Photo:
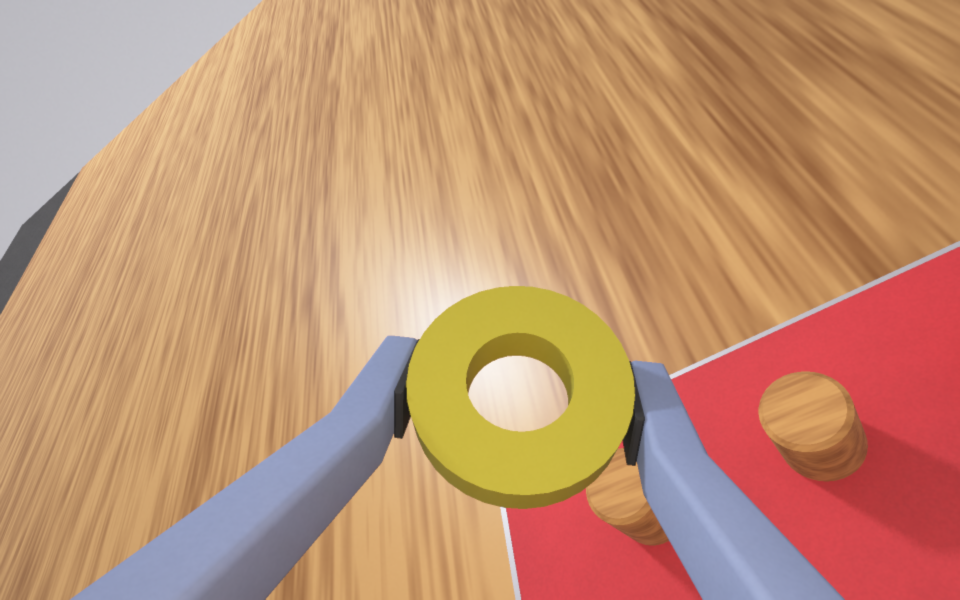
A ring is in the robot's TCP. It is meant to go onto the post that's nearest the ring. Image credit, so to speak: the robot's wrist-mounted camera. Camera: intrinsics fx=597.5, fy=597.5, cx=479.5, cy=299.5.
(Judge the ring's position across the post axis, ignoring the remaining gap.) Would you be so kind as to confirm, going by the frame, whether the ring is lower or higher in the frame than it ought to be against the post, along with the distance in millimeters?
Higher, 1.2 mm

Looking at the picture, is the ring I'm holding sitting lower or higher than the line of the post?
higher

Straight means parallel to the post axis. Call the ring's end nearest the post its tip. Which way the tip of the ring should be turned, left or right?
It should be turned to the right.
